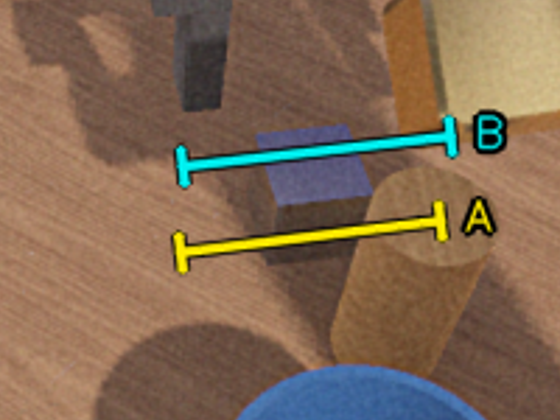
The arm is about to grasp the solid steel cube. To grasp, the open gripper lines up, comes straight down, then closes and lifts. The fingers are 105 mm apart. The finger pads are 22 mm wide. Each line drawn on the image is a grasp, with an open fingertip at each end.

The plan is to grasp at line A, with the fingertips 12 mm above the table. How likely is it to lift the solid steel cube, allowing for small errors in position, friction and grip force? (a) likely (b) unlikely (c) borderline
a
